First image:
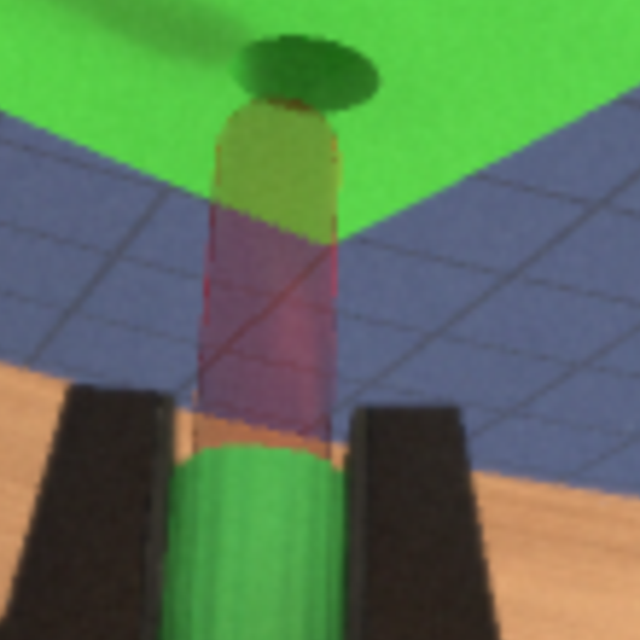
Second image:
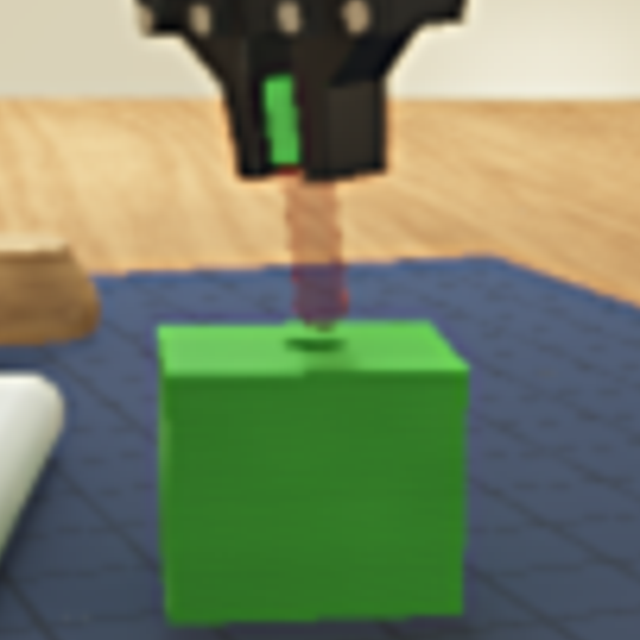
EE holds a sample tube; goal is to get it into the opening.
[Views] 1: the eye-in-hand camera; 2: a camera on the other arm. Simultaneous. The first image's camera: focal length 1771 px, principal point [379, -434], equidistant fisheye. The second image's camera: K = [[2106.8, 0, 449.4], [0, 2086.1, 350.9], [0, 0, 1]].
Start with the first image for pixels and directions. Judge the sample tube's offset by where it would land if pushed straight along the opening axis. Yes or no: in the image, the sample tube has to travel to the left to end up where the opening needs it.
No
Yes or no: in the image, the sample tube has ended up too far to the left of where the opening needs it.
Yes
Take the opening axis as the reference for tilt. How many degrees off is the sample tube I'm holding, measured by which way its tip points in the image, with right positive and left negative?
-3°
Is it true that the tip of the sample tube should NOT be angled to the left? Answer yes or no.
yes
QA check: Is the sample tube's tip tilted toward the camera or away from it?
The tip is tilted 6° away from the camera.
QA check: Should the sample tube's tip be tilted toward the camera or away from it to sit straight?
The tip should be tilted 6° toward the camera.
